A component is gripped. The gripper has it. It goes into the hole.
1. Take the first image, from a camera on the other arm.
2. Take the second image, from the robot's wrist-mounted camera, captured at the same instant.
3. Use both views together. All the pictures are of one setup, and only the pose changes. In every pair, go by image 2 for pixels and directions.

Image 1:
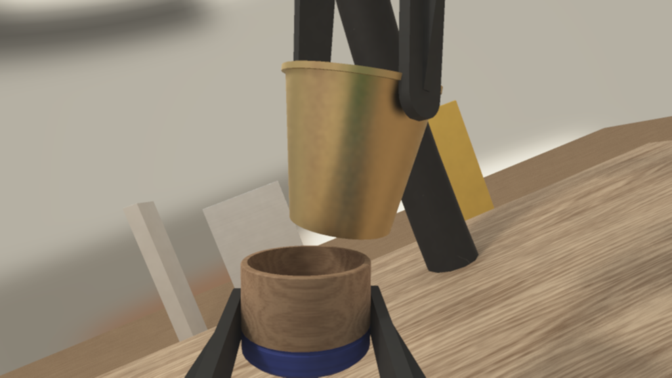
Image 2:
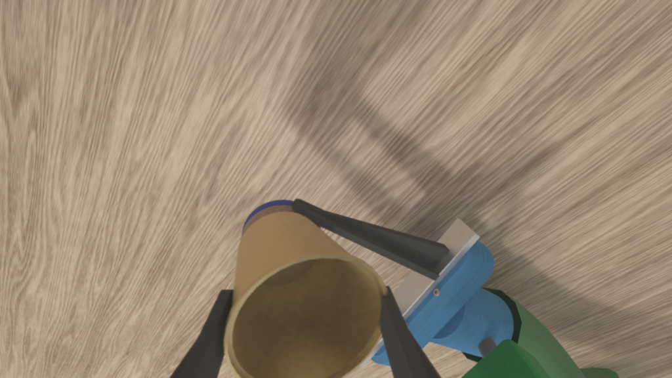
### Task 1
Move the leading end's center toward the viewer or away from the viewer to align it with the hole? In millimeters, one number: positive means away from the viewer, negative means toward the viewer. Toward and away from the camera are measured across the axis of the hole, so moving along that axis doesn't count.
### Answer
15.8
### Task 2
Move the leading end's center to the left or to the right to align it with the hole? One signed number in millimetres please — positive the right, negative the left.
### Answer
0.8
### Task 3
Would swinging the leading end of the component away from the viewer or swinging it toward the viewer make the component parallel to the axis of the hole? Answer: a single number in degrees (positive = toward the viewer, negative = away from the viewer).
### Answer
1.4
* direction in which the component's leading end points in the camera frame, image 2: [-0.34, -0.34, 0.87]
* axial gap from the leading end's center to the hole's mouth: 12.0 mm

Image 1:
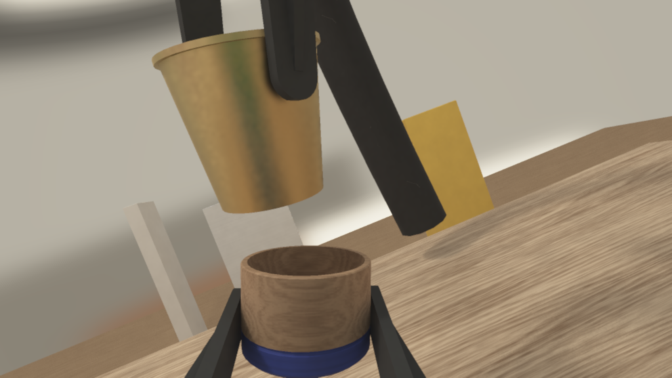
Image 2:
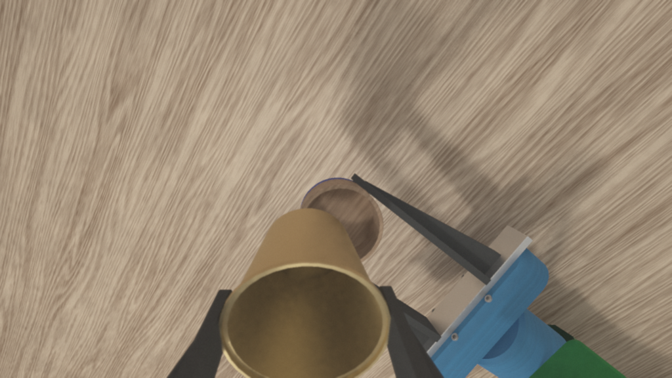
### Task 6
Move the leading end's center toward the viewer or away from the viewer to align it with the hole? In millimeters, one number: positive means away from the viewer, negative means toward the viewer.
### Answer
-1.0
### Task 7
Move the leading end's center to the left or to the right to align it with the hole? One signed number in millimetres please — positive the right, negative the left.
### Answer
17.5
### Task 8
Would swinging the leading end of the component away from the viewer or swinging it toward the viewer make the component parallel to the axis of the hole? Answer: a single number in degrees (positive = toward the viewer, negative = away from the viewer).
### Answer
-15.1
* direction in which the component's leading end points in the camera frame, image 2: [-0.07, -0.41, 0.91]
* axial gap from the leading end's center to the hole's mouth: 21.8 mm
